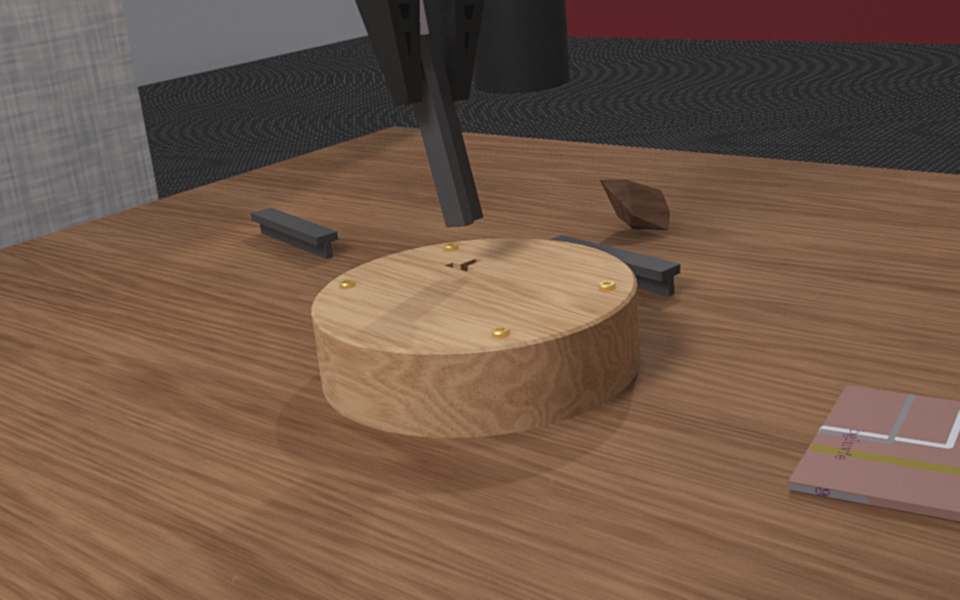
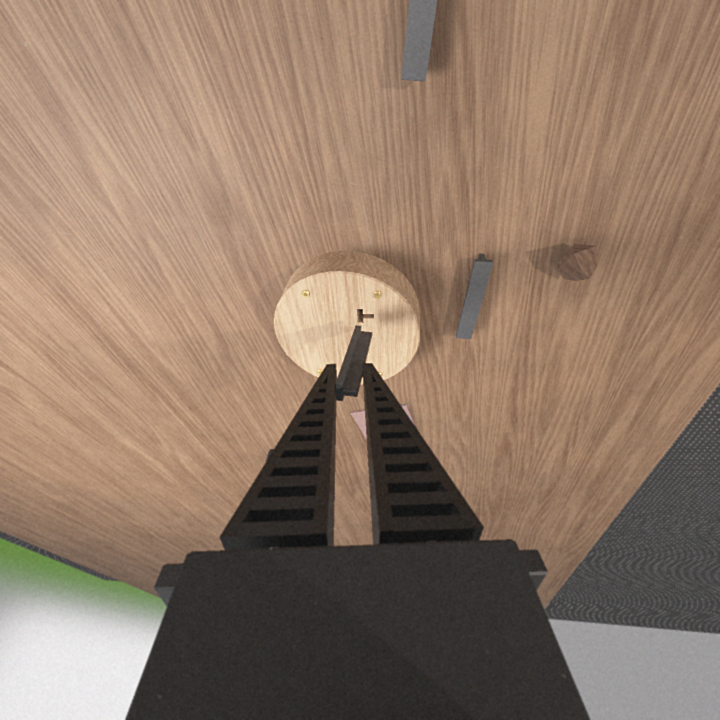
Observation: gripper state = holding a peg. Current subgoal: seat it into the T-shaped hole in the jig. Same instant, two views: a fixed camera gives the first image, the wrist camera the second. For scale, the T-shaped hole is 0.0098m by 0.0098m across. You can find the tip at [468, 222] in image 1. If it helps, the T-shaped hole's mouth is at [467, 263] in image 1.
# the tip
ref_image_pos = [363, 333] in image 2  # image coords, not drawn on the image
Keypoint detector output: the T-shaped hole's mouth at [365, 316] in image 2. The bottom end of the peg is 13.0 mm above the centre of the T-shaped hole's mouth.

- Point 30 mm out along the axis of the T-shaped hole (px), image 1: [457, 164]
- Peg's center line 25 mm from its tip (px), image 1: [446, 138]
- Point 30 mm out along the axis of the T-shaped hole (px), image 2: [360, 351]
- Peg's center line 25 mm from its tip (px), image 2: [356, 357]
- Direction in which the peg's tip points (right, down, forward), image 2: [0.15, -0.53, 0.83]
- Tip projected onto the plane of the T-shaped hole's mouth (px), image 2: [366, 318]
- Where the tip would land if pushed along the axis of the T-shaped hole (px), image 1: [472, 264]
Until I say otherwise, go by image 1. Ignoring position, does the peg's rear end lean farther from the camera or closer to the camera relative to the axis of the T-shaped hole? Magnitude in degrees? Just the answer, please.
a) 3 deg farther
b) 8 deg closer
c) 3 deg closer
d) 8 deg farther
d
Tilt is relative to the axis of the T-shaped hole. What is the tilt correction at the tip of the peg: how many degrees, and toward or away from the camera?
8° away from the camera
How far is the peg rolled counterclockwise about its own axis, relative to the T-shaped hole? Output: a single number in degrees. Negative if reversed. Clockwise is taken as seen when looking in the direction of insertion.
-3
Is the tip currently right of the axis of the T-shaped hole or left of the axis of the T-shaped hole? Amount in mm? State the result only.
1 mm right
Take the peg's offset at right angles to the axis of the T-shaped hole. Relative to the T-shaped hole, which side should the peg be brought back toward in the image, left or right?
Left
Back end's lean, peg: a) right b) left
b
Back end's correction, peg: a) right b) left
a
